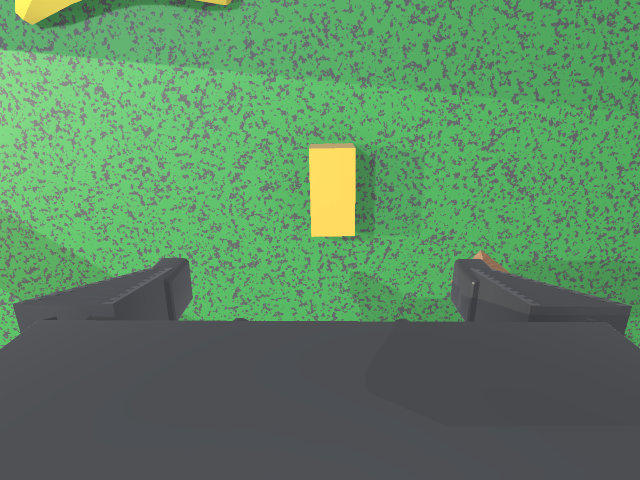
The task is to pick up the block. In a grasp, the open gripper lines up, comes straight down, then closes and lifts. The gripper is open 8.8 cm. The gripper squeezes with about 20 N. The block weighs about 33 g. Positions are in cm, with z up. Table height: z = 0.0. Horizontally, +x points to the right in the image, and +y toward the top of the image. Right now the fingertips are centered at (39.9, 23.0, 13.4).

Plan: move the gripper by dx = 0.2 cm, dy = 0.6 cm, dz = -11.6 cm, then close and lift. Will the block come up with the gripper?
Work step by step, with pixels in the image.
Open fingertips: (252, 191) and (398, 191)
Their height above the table: 1.8 cm
Way in: clear.
The fingers overlap it by 0.9 cm from their tips.
Width at the pads: 2.6 cm
Once gripped, the pads press on it head-on.
Weight: about 33 g
Center of mass: (332, 189), 0.1 cm horizontally from the middle of where it's gripped
The pads can hold that.
Answer: Yes.

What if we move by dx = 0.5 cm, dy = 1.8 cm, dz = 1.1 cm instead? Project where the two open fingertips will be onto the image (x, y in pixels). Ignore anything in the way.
(191, 239) and (487, 240)

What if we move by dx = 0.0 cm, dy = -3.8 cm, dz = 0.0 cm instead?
(201, 374) and (441, 375)

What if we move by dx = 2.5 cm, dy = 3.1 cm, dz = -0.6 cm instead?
(264, 186) and (533, 187)

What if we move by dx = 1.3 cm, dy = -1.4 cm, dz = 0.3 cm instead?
(230, 321) and (488, 322)

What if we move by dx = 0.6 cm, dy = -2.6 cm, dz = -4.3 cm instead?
(239, 292) and (431, 293)

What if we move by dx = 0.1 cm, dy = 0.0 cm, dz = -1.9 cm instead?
(209, 259) and (439, 259)

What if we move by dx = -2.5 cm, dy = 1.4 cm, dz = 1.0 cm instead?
(93, 250) and (383, 251)
